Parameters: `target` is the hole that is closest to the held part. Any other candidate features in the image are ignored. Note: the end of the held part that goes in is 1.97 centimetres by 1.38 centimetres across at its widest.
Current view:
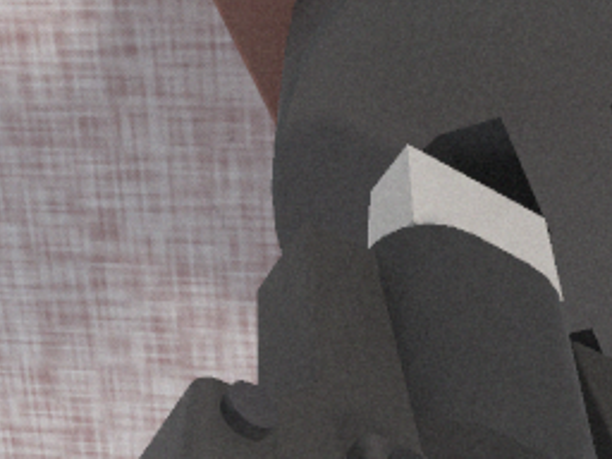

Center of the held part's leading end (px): (444, 218)
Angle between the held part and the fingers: 7.9°
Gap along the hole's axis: 14.7 mm
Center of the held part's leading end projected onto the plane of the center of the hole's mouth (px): (438, 150)
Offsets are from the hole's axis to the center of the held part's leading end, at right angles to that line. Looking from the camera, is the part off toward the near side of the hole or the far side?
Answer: Near side
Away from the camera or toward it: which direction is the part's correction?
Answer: Away from the camera.
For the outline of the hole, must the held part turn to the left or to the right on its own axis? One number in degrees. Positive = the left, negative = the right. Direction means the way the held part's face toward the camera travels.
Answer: -36.2
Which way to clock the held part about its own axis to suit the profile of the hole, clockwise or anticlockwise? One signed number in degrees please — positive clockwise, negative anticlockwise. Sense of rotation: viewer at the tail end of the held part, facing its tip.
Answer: 36.2
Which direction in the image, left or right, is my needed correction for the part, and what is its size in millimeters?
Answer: Right, 4.2 mm
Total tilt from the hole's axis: 1.0°
